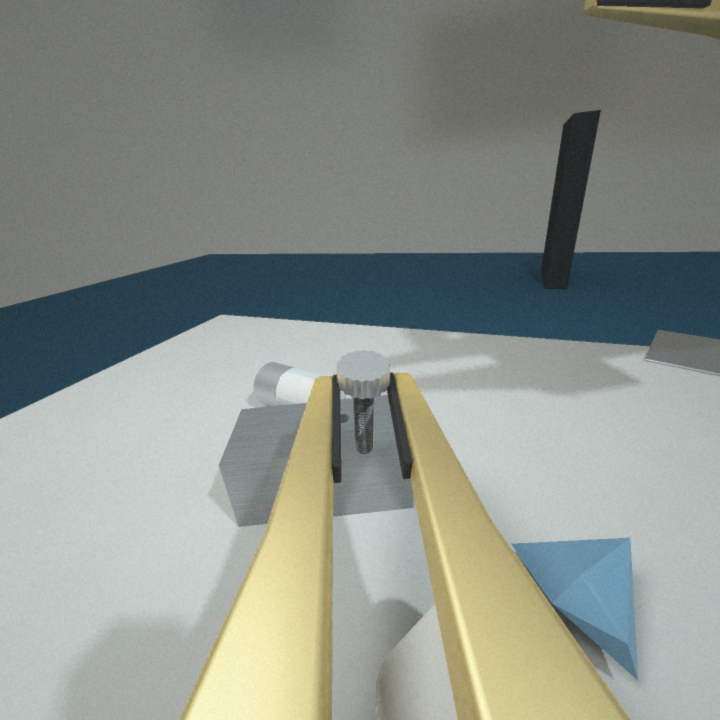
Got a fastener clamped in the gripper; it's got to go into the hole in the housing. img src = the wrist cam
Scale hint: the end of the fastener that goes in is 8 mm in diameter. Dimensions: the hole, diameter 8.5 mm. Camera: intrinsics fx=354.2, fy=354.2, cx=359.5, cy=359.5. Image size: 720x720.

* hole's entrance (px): (341, 418)
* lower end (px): (363, 447)
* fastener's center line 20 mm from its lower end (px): (363, 413)
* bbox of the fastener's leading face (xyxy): [354, 441, 372, 454]
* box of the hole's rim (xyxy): [333, 413, 349, 423]
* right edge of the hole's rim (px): (349, 417)
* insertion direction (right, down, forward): [0.07, 0.90, 0.44]
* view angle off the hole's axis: 55 degrees
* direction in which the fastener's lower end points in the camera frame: [0.01, 0.82, 0.57]
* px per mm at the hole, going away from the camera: 1.1
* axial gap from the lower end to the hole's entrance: 5.2 mm
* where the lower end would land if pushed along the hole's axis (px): (364, 457)
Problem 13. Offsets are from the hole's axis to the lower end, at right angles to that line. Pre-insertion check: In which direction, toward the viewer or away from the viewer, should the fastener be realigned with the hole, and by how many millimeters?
Away from the viewer, 30.6 mm
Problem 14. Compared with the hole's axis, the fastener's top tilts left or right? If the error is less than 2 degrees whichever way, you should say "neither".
right
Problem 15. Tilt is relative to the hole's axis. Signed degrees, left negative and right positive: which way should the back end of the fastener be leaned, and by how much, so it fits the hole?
-3°
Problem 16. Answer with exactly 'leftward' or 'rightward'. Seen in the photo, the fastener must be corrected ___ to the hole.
leftward
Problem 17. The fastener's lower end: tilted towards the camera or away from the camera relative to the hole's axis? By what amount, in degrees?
9 degrees away
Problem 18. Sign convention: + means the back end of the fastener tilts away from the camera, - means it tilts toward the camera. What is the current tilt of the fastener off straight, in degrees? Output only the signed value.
-9
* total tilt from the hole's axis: 10 degrees
